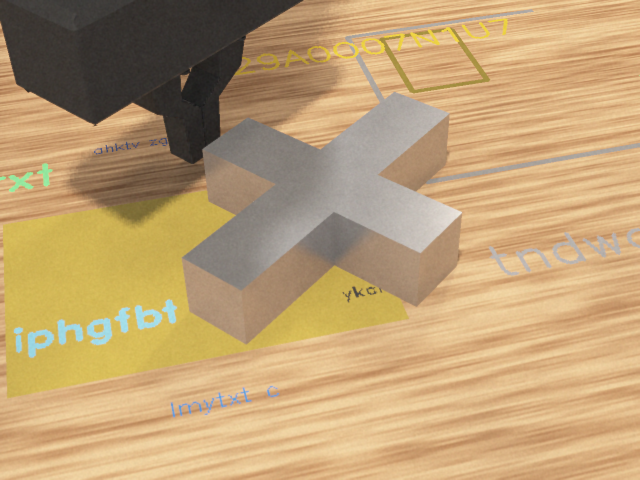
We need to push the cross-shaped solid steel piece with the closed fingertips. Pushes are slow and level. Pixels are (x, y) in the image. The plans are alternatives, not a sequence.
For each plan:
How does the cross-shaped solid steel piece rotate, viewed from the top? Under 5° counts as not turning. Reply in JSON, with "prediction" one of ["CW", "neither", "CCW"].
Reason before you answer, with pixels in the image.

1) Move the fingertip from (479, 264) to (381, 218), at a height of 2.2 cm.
Center of mass: (327, 206)
Looking along the push, its line passes 0.1 cm left of the center of mass.
That leaves almost no lever to turn it.
Answer: {"prediction": "neither"}

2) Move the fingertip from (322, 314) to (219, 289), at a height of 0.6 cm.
Center of mass: (327, 206)
Looking along the push, its line passes 5.3 cm left of the center of mass.
Pushing on the left turns it clockwise.
Answer: {"prediction": "CW"}

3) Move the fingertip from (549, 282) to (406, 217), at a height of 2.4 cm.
Center of mass: (327, 206)
Looking along the push, its line passes 0.4 cm right of the center of mass.
That leaves almost no lever to turn it.
Answer: {"prediction": "neither"}

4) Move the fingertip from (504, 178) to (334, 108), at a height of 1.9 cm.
Center of mass: (327, 206)
Looking along the push, its line passes 5.5 cm right of the center of mass.
Pushing on the right turns it counterclockwise.
Answer: {"prediction": "CCW"}

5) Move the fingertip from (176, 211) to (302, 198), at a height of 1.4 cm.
Center of mass: (327, 206)
Looking along the push, its line passes 0.8 cm left of the center of mass.
Pushing on the left turns it clockwise.
Answer: {"prediction": "CW"}

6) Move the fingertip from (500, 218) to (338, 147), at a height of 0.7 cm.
Center of mass: (327, 206)
Looking along the push, its line passes 4.4 cm right of the center of mass.
Pushing on the right turns it counterclockwise.
Answer: {"prediction": "CCW"}

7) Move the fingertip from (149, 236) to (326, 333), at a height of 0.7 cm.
Center of mass: (327, 206)
Looking along the push, its line passes 5.3 cm right of the center of mass.
Pushing on the right turns it counterclockwise.
Answer: {"prediction": "CCW"}

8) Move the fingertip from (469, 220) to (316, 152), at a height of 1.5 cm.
Center of mass: (327, 206)
Looking along the push, its line passes 2.7 cm right of the center of mass.
Pushing on the right turns it counterclockwise.
Answer: {"prediction": "CCW"}
